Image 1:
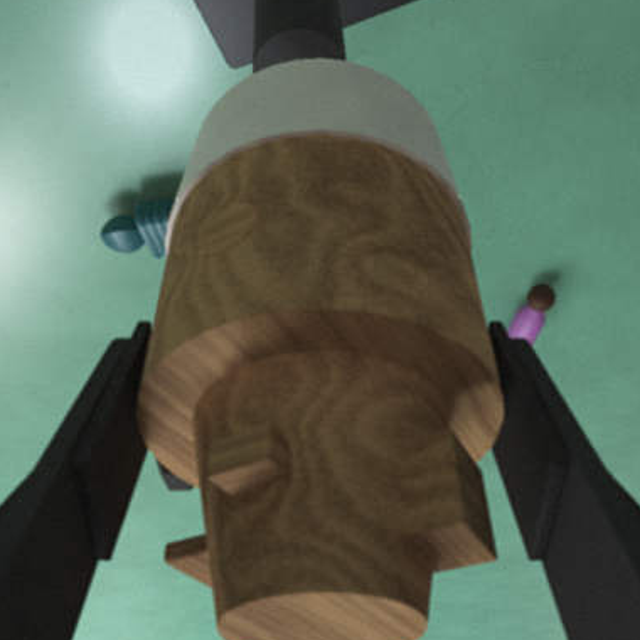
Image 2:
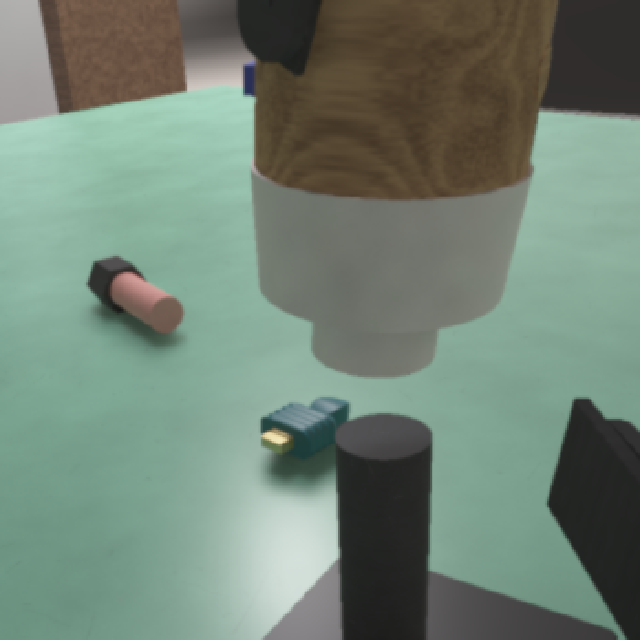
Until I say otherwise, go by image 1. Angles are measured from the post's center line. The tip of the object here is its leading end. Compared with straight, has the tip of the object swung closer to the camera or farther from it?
farther
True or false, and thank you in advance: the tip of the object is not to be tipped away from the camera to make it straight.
True
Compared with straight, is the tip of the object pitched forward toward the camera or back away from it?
The tip is pitched back away from the camera.
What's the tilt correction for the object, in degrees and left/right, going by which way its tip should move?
2° left
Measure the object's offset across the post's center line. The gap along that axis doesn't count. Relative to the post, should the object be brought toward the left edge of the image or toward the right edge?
It should be brought toward the left edge.
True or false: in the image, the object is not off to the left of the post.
True
